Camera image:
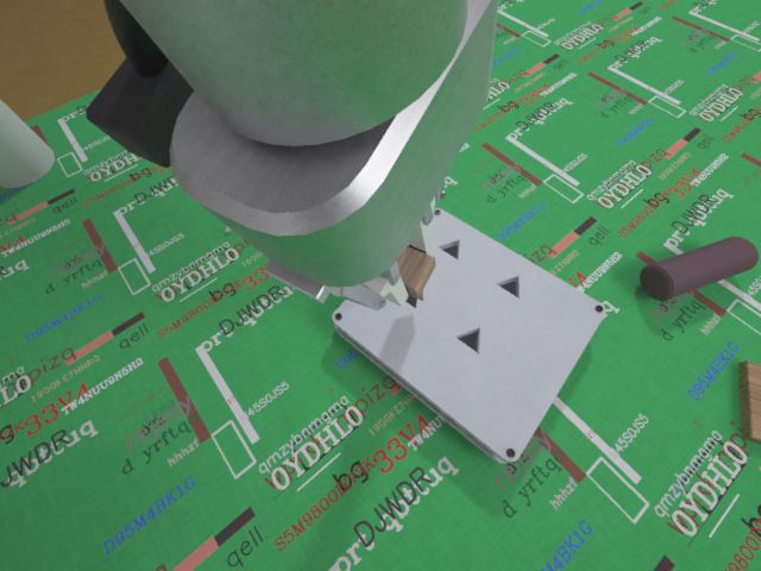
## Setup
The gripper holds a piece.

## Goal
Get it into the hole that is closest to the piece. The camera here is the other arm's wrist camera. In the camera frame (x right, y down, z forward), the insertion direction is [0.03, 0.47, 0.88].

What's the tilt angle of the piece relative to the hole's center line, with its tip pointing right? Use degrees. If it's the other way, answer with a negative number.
+7.9

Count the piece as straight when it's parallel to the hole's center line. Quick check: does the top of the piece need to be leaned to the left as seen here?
No.

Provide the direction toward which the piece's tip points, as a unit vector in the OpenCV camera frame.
[0.19, 0.31, 0.93]

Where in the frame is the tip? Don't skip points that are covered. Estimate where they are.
[416, 290]

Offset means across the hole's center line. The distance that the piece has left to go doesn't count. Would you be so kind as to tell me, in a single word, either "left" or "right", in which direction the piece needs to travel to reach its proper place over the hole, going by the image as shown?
left

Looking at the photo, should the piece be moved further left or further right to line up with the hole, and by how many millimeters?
Further left, 4.2 mm

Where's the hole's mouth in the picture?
[409, 295]

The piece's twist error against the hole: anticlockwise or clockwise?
The twist error is anticlockwise.

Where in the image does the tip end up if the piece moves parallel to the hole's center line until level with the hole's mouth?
[415, 299]

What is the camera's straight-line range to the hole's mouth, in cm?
28.6 cm

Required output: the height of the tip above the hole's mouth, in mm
14.9

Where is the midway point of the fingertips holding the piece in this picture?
[410, 273]

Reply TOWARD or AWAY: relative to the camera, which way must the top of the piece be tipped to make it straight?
AWAY

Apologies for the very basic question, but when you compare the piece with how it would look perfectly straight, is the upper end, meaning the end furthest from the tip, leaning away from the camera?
No

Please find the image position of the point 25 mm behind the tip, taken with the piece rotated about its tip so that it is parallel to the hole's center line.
[418, 273]

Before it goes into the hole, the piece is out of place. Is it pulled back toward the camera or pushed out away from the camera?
Pulled back

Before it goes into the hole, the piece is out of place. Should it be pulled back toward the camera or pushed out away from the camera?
Pushed out
